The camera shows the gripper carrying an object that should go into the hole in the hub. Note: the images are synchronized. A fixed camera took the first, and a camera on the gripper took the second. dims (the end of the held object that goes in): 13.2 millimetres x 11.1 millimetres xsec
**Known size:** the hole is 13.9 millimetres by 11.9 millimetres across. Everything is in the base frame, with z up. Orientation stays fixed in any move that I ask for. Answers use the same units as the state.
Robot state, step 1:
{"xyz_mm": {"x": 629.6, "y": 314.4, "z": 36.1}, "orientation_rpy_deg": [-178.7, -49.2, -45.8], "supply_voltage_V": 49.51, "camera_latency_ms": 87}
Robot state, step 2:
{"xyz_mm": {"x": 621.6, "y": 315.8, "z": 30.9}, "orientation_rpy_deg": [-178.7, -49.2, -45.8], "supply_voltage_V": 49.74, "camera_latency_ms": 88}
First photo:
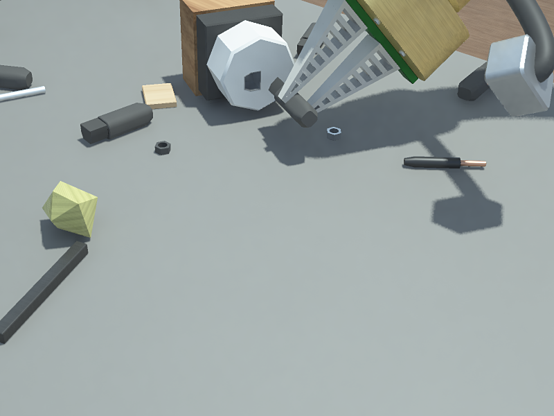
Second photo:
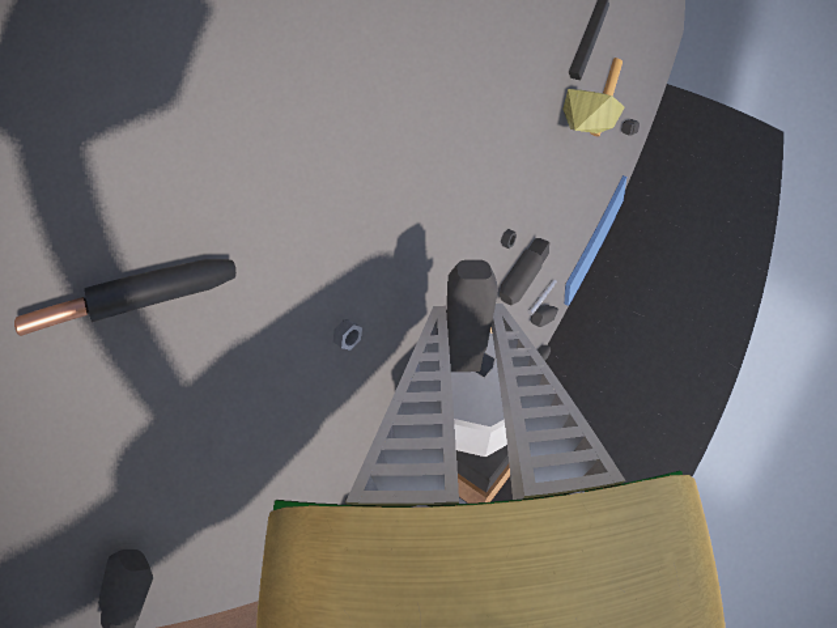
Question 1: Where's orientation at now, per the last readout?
[-178.7, -49.2, -45.8]

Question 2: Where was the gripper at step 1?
{"x": 629.6, "y": 314.4, "z": 36.1}

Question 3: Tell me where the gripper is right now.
{"x": 621.6, "y": 315.8, "z": 30.9}

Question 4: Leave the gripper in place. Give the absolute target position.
{"x": 621.6, "y": 315.8, "z": 30.9}
